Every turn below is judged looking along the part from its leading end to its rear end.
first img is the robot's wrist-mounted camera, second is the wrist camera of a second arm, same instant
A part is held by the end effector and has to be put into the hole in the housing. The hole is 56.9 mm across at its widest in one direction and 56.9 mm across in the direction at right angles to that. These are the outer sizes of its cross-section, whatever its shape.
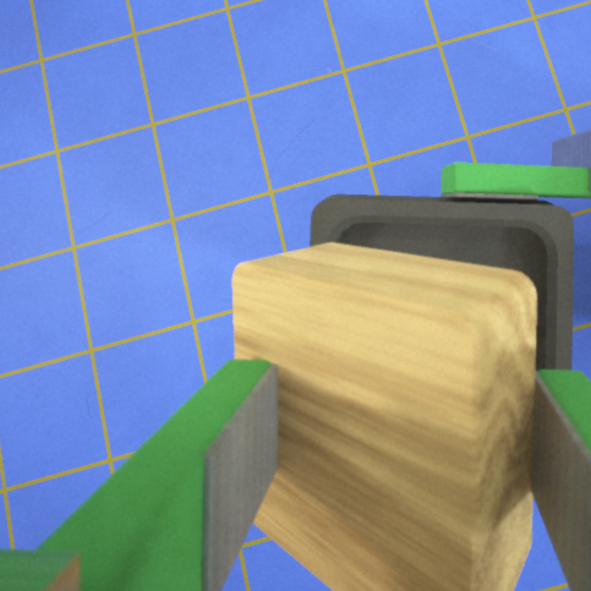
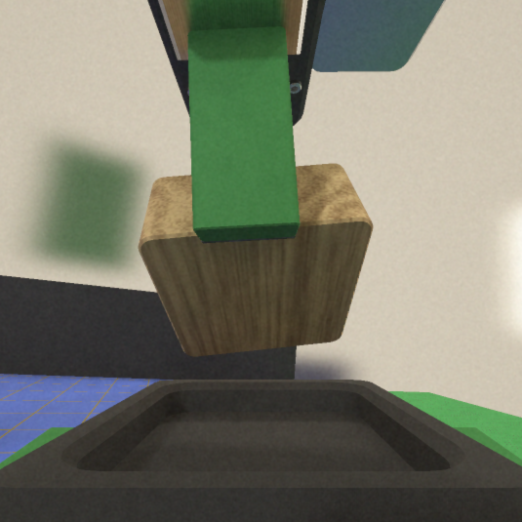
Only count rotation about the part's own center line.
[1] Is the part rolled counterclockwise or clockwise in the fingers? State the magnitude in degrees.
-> Clockwise, 2°
